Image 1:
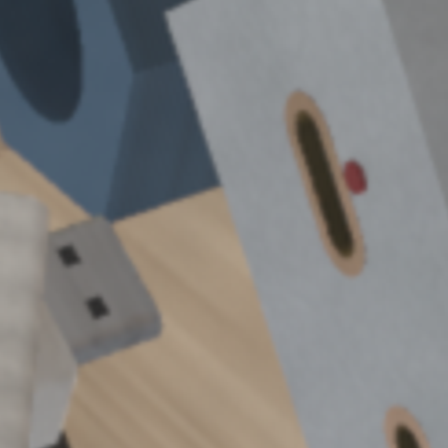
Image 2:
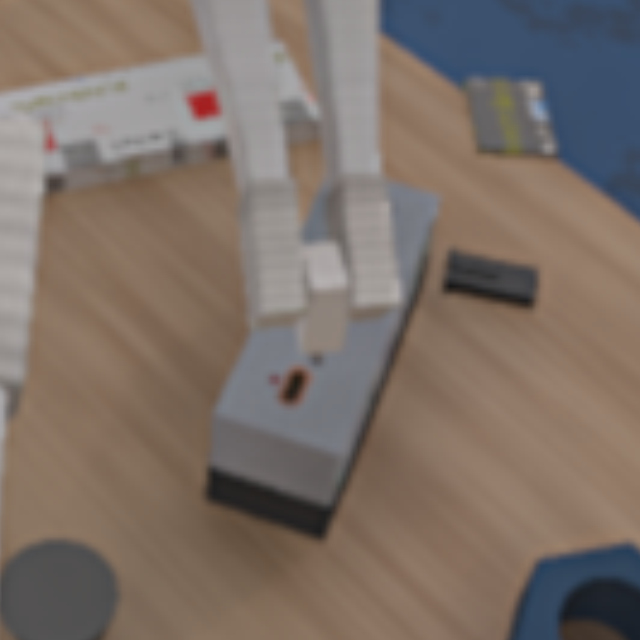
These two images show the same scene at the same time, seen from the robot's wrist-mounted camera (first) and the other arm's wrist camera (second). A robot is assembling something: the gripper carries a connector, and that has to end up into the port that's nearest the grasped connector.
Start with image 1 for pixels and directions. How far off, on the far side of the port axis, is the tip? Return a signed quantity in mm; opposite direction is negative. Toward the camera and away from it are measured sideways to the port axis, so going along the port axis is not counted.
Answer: +2.6
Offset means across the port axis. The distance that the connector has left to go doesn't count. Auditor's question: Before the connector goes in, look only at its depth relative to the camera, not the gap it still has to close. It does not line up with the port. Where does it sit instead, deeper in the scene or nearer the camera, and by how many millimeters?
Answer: Deeper in the scene, 2.6 mm
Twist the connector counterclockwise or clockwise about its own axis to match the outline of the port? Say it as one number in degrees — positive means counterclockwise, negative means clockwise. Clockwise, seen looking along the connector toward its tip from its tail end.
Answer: -28.9
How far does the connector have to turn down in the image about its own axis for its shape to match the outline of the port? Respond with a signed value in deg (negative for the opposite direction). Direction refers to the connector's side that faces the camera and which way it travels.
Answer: +28.9
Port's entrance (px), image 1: [325, 184]
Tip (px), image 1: [131, 275]
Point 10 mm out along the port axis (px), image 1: [173, 237]
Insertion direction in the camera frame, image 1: [0.87, -0.35, 0.34]
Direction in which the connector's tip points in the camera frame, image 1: [0.87, -0.34, 0.36]
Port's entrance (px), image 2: [294, 386]
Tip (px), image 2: [313, 350]
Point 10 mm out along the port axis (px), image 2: [298, 357]
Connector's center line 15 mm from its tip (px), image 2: [319, 302]
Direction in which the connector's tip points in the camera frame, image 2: [0.03, 0.63, 0.77]
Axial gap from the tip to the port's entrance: 12.2 mm
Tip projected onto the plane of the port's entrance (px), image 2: [307, 385]
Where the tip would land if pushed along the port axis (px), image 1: [314, 210]
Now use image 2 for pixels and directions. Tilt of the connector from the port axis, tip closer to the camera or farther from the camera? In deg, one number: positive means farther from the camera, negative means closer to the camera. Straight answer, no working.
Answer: +0.1
